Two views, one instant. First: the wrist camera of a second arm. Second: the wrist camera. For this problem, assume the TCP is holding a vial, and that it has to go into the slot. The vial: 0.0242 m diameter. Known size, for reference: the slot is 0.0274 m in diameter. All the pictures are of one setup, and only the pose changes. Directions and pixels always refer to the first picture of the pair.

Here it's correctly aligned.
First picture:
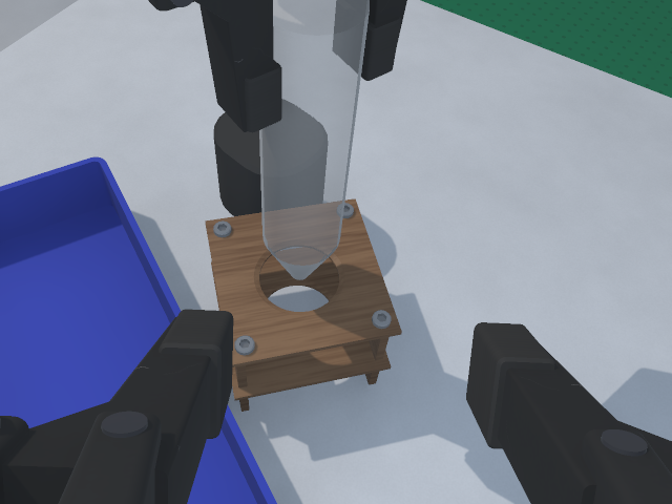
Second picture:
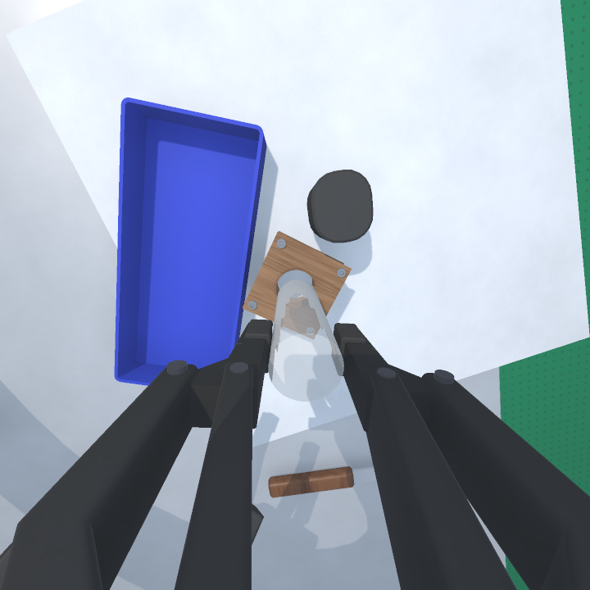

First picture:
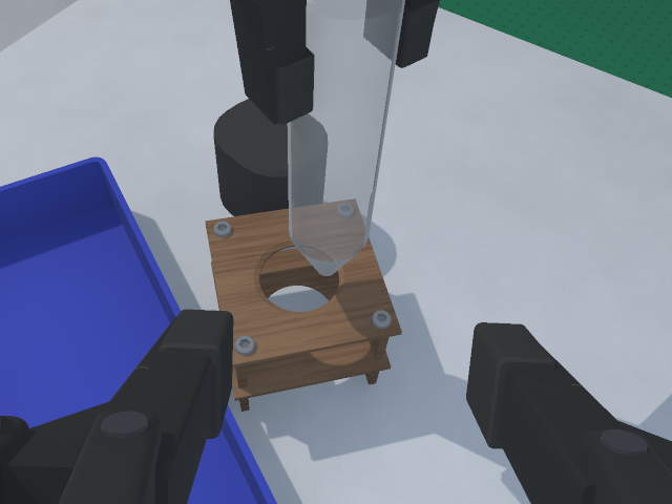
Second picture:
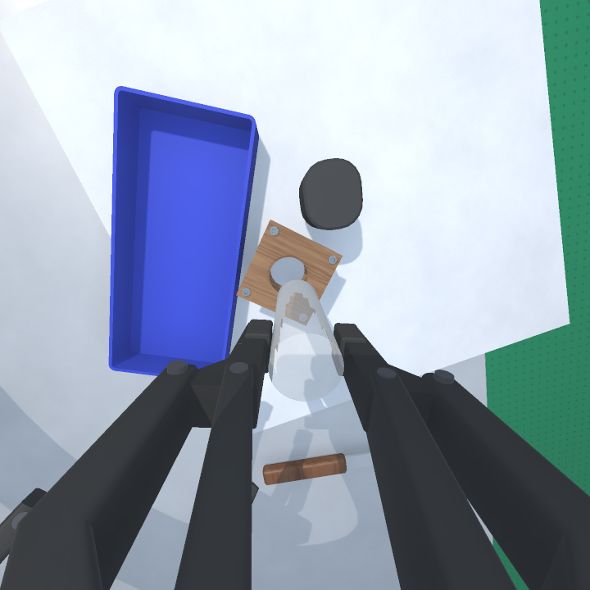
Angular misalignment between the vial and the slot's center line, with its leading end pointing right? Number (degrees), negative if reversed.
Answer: 1.2

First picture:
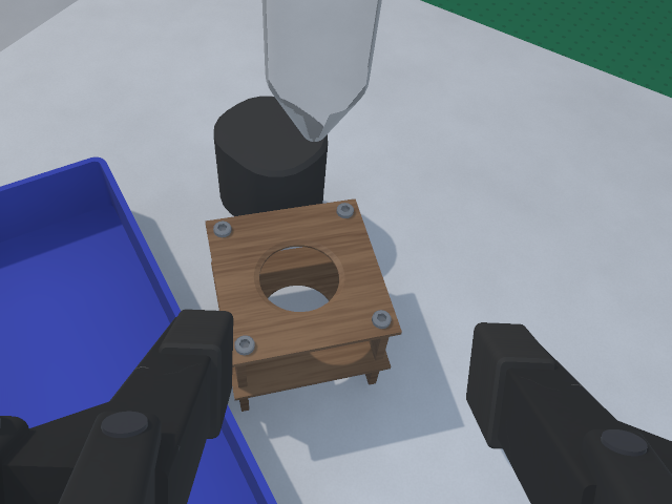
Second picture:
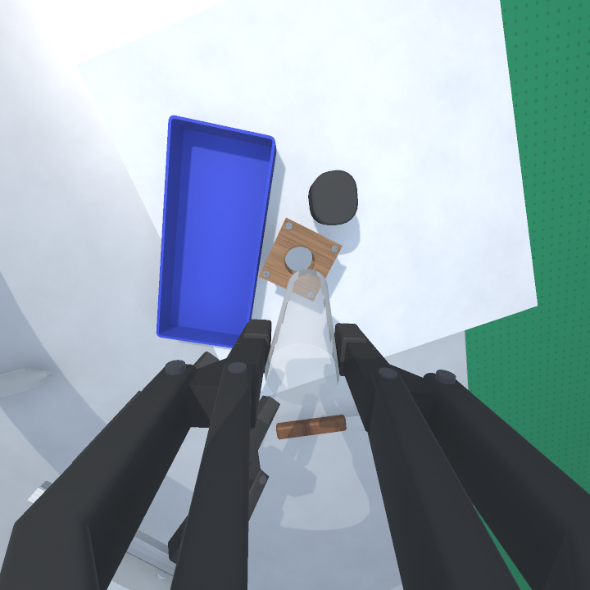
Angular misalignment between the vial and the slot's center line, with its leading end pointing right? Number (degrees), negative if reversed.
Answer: 0.2

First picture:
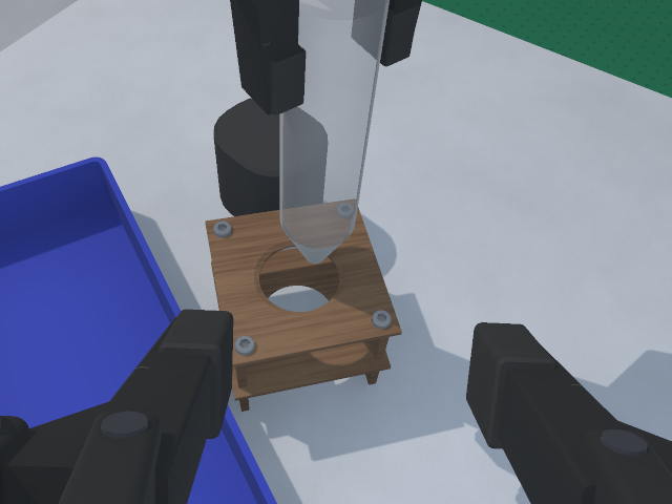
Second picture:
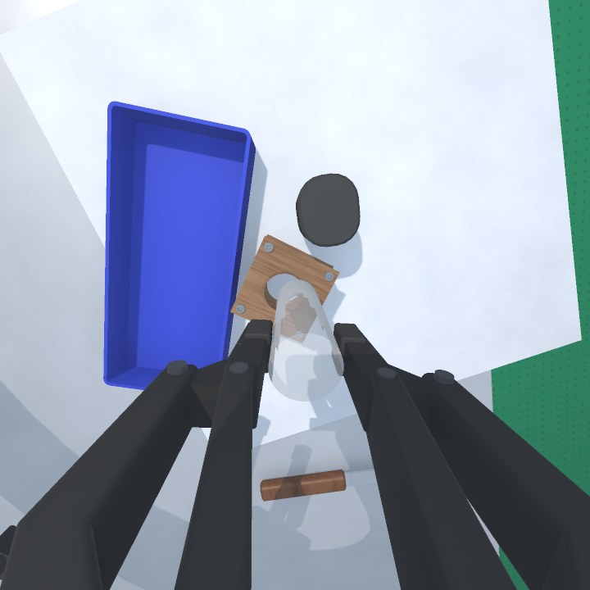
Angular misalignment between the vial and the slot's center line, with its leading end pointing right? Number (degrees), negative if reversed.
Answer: 0.1

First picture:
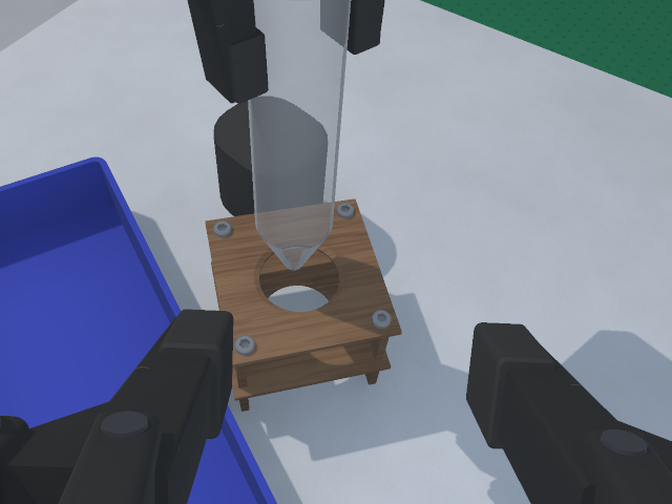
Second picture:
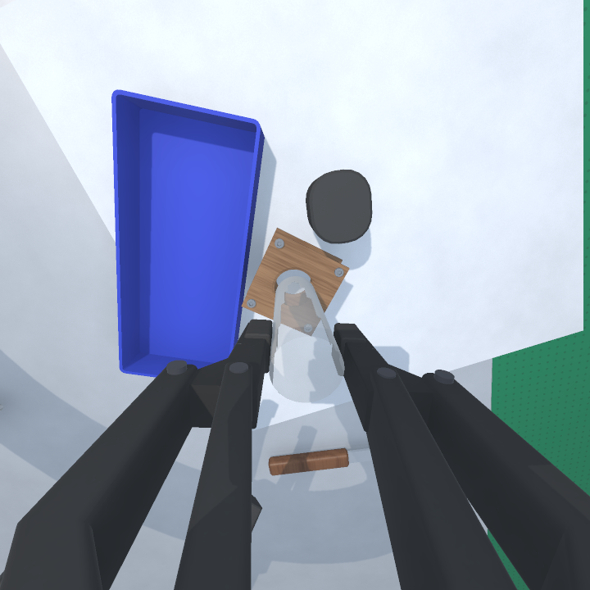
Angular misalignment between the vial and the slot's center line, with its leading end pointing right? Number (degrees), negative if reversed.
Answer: 0.8

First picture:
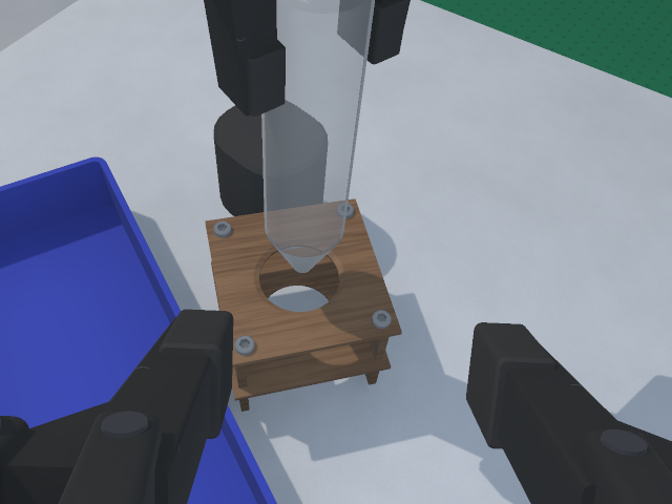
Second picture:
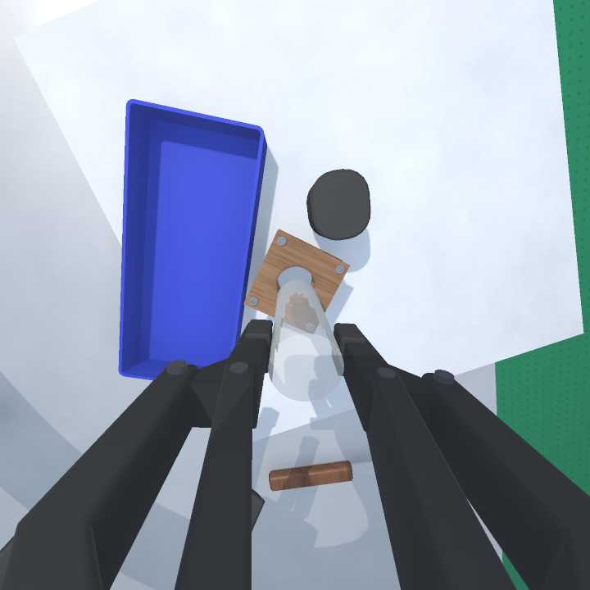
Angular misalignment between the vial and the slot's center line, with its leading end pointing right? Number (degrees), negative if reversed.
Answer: 0.0
